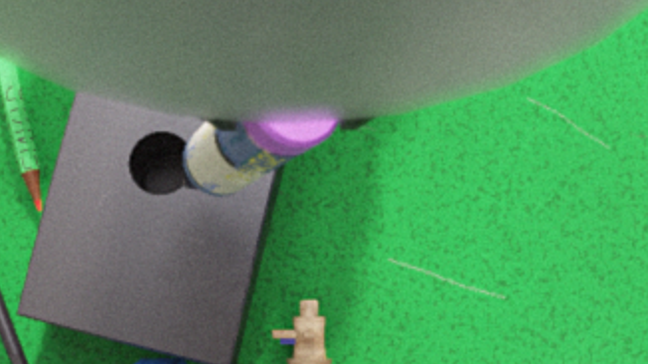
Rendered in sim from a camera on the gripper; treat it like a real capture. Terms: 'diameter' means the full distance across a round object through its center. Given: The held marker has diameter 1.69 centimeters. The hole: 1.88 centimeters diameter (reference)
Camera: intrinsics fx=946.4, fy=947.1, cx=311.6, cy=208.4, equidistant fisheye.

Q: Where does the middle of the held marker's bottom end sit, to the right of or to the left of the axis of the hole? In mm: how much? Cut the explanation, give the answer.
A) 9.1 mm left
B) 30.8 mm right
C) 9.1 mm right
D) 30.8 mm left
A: C

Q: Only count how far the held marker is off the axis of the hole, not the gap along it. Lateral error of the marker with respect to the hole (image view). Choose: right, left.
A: Right

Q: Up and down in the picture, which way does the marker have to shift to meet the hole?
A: Up

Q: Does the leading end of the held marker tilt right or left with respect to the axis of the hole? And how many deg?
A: Left, 19°

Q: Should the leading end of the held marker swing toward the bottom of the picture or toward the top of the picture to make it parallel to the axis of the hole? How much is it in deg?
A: 0°

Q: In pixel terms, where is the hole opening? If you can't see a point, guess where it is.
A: [160, 162]

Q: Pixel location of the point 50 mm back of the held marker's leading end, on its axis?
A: [236, 147]

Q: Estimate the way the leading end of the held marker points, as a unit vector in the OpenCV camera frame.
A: [-0.34, 0.14, 0.93]

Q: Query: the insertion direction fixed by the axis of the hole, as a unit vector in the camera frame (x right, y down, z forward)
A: [-0.02, 0.15, 0.99]

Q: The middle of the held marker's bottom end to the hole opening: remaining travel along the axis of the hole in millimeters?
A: Hard to tell when looking along the axis: roughly 0 to 28 mm. A look from the side would settle it.

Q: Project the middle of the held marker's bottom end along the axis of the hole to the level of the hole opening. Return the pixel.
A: [191, 193]
